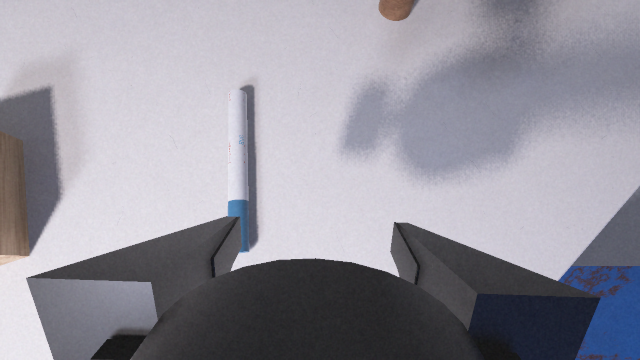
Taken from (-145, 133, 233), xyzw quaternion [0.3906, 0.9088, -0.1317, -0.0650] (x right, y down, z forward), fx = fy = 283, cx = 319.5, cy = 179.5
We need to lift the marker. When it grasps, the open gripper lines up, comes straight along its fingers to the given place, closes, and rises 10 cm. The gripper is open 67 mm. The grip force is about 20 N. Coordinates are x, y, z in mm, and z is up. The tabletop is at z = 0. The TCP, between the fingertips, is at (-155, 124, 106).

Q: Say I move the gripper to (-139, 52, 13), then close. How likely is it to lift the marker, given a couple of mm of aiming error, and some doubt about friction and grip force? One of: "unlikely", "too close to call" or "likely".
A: too close to call
